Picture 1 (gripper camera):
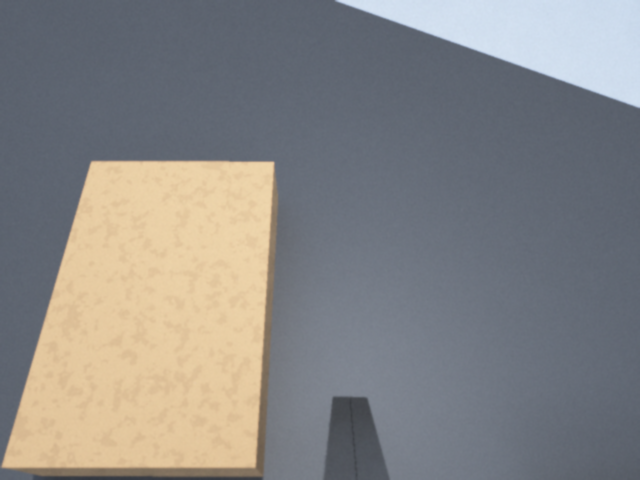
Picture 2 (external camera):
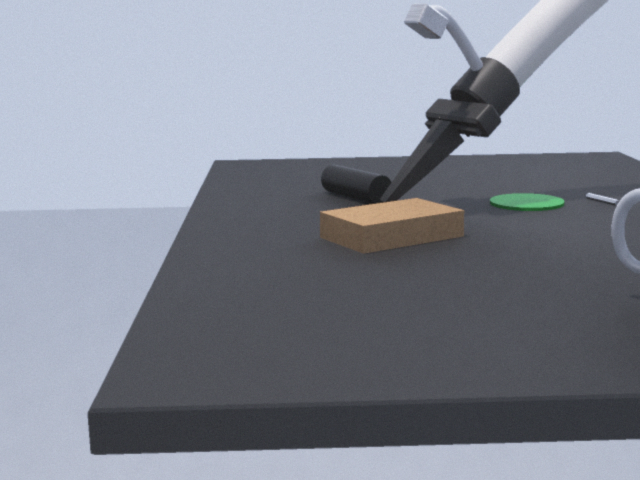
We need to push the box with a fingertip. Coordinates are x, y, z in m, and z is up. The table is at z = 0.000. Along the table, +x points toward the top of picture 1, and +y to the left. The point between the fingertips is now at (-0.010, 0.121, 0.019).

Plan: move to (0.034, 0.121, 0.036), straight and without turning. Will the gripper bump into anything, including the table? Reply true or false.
false
